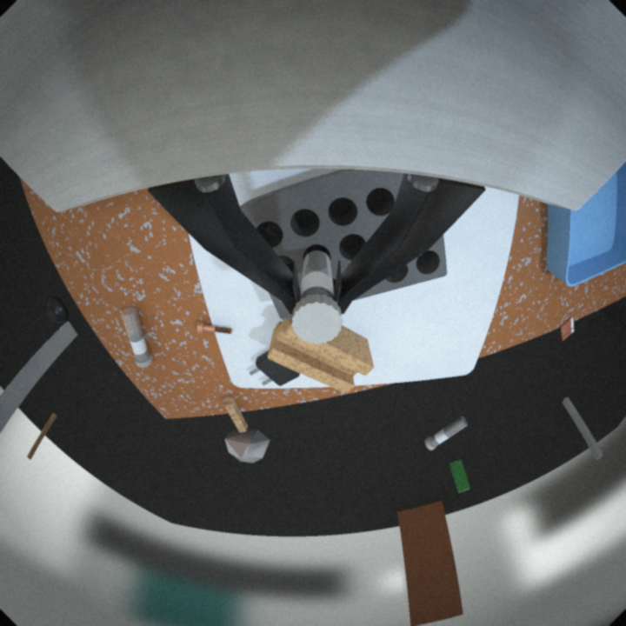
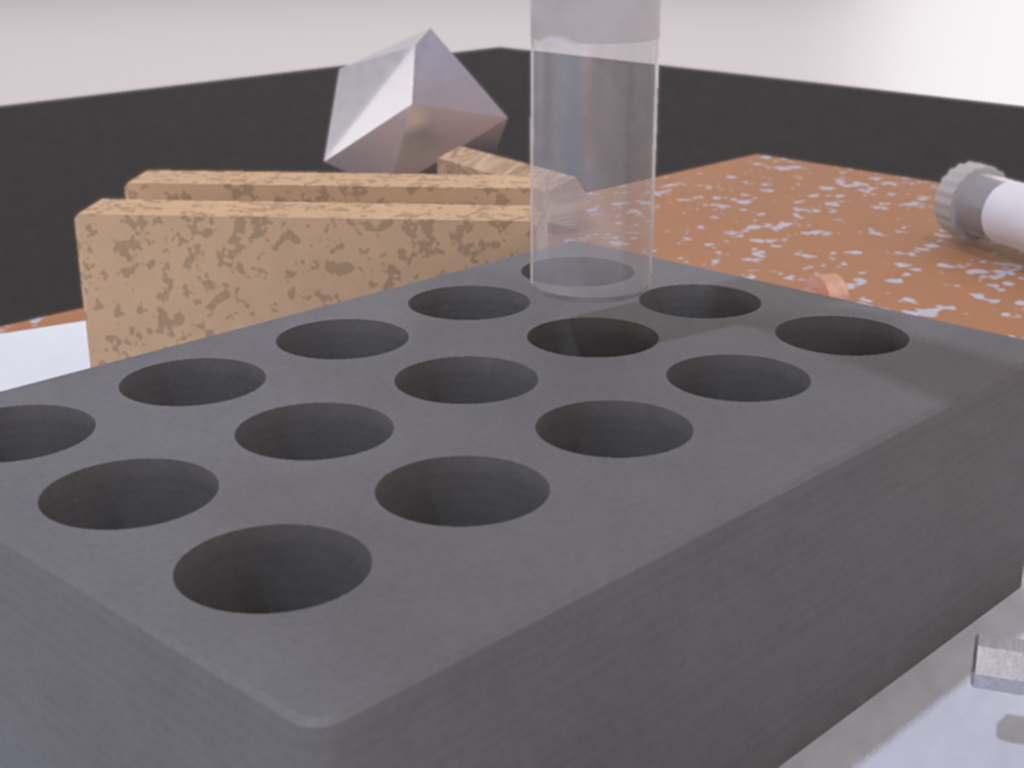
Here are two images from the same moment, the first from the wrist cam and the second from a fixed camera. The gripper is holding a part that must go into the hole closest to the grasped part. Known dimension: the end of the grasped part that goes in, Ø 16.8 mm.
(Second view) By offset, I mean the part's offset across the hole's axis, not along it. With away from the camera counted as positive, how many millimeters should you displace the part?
-1 mm
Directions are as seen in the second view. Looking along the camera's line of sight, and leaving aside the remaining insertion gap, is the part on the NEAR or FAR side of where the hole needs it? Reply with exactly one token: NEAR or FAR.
FAR
